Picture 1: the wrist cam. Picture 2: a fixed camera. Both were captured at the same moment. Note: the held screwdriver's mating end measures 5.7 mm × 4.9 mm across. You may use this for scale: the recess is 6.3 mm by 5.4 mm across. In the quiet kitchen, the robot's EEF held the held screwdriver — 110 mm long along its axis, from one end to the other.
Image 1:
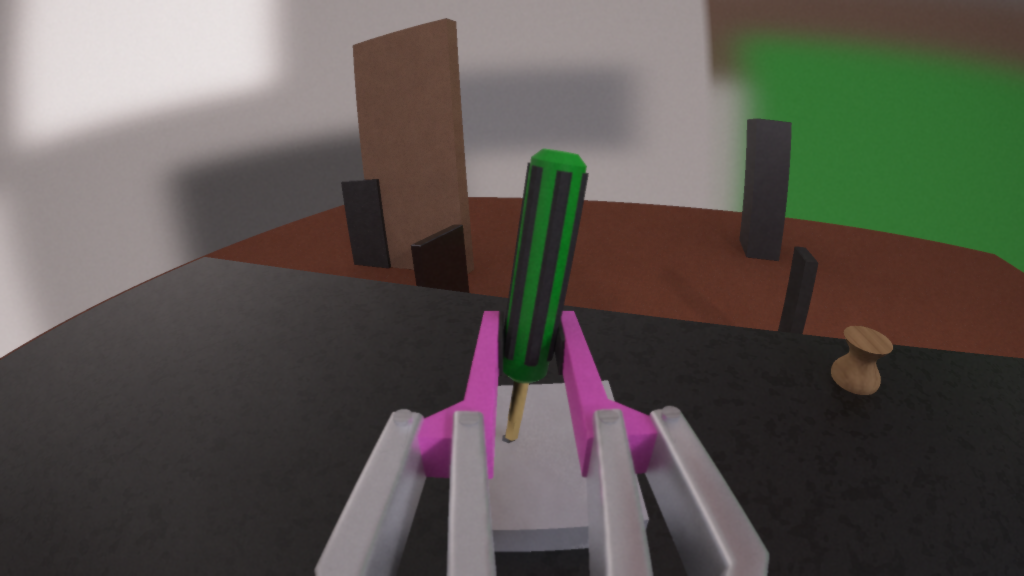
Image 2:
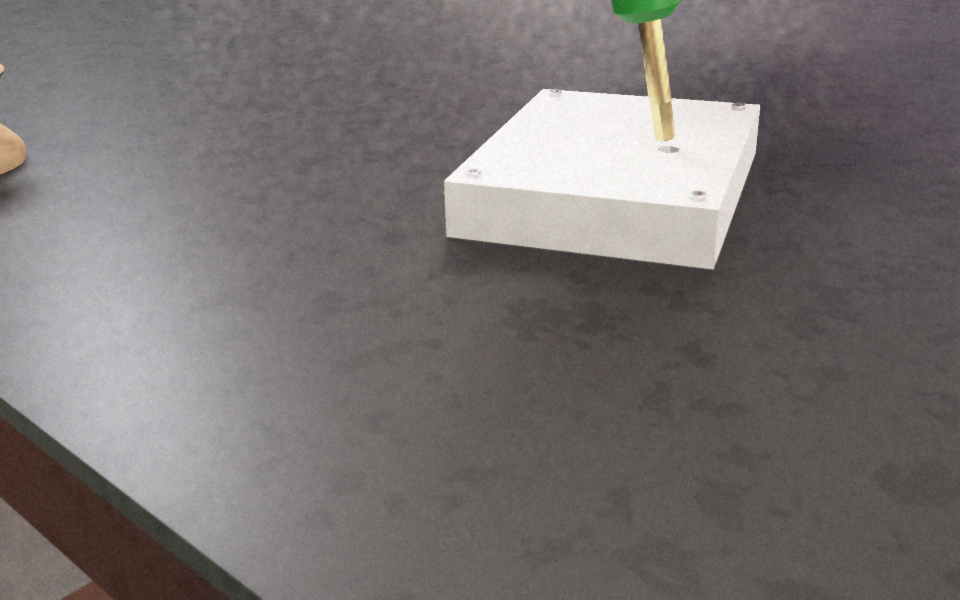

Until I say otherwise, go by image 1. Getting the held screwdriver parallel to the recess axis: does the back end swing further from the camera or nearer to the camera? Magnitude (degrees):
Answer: Further, 1 degree
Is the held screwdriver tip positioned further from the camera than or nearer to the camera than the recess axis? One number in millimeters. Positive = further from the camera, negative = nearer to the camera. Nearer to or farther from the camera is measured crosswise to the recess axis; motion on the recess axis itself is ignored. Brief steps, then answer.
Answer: Image 1: tip at [511, 436], recess at [508, 438]
Image 2: tip at [665, 138], recess at [668, 149]
Let g be the gap along the axis, d the offset away from image 1's camera, and s the offset to the right in image 1
s ≈ 1.1 mm
In image 1 it looks 0.5 mm out along the axis: 0.73 g + 0.69 d = 0.5
In image 2 it looks 2.7 mm out along the axis: 0.95 g - 0.32 d + 0.03 s = 2.7
Solving: g = 2.2 mm, d = -1.7 mm
=> -1.7
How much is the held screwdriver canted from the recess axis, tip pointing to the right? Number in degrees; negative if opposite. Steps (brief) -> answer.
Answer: Tip at [511, 436]
50 mm back along its center line: [530, 329]
If it were straight, that would be at [503, 328]
The difference has a component of 27.2 px to the right
At about 2.93 px/mm, that's 27.2 / 2.93 = 9.3 mm
Its back end leans asin(9.3 / 50) = 11° that way, so its tip points to the left
=> -11
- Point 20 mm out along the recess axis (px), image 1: [505, 400]
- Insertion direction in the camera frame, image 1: [0.05, 0.92, 0.38]
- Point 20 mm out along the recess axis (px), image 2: [673, 73]
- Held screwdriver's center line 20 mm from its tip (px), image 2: [655, 62]
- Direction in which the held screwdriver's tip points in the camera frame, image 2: [0.20, 0.90, 0.39]
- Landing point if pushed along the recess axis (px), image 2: [665, 147]
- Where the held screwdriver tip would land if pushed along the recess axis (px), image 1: [511, 440]
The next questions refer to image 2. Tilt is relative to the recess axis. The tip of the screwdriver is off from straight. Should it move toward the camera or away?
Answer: away
